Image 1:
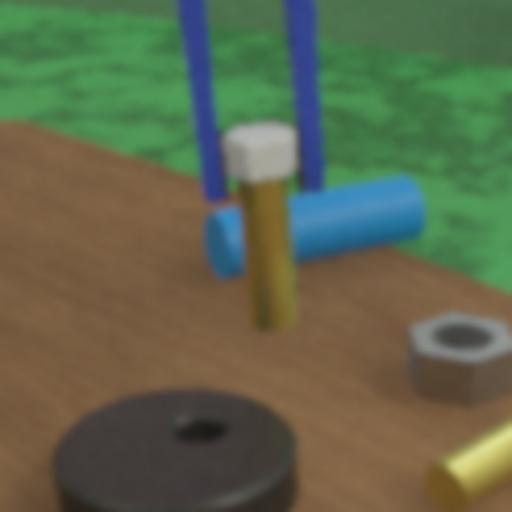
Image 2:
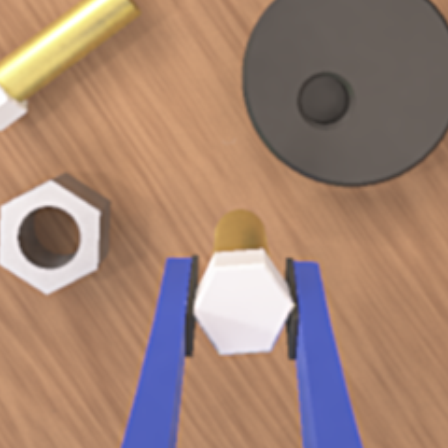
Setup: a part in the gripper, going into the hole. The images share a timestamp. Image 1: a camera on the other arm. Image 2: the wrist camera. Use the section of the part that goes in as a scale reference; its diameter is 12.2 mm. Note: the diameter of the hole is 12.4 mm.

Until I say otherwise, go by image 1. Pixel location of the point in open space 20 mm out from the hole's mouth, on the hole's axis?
(195, 349)
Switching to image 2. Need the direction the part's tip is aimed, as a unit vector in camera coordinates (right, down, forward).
[-0.01, -0.03, 1.00]
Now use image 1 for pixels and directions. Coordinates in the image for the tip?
(273, 321)
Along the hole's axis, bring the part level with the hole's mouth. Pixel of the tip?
(274, 359)
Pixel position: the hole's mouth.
(200, 427)
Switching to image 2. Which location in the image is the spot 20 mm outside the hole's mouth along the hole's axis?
(334, 106)
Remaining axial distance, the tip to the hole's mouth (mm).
10.6 mm
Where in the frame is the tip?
(240, 234)
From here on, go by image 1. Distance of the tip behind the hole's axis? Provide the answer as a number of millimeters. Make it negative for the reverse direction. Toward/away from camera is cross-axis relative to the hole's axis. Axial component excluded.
33.3
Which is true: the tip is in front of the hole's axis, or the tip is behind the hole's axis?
Behind
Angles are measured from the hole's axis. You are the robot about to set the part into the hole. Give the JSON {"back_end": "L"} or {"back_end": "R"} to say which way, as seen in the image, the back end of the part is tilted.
{"back_end": "L"}
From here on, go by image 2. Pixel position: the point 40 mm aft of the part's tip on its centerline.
(242, 292)
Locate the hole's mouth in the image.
(326, 101)
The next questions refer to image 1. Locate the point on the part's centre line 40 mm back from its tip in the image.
(262, 169)
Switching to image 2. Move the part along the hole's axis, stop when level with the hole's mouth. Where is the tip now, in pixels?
(241, 223)
